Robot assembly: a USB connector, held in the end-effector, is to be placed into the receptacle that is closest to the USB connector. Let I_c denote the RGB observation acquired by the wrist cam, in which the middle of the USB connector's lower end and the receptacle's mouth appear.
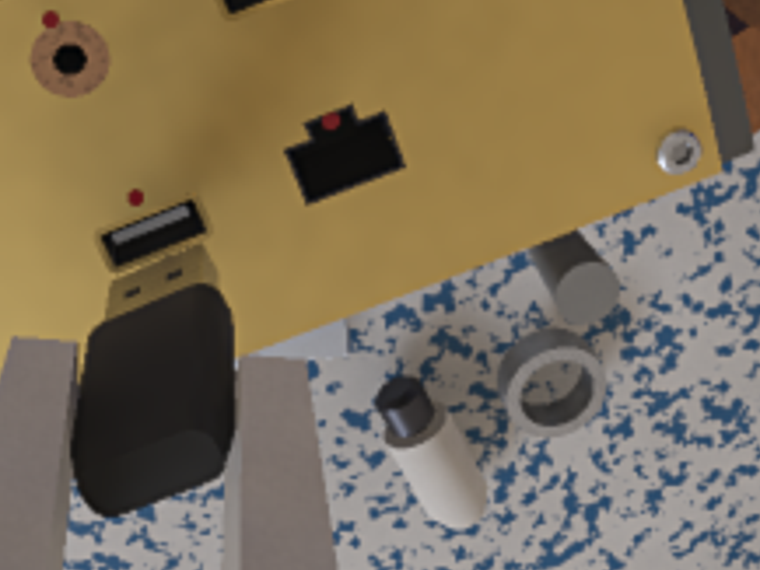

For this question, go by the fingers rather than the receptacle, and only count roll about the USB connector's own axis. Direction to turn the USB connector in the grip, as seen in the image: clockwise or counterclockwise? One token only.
clockwise
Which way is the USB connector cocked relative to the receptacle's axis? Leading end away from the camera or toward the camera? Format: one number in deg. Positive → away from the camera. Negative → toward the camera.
-1
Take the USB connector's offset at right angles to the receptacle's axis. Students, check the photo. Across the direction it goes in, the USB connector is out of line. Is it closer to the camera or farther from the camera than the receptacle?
Farther
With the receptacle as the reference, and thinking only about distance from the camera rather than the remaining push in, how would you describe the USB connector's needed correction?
Closer to the camera
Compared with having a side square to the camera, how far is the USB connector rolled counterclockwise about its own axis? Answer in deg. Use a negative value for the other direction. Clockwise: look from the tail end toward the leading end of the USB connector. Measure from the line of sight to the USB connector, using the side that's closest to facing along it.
+30
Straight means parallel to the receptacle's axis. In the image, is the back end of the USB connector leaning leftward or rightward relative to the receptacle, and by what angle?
Leftward, 2°
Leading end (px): (163, 276)
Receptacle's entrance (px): (153, 233)
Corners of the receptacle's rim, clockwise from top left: (98, 235), (192, 198), (208, 231), (114, 268)
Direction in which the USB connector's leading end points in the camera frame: [-0.01, -0.47, 0.88]
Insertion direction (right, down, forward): [-0.04, -0.45, 0.89]
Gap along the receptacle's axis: 6.2 mm
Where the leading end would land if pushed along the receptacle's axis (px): (164, 254)
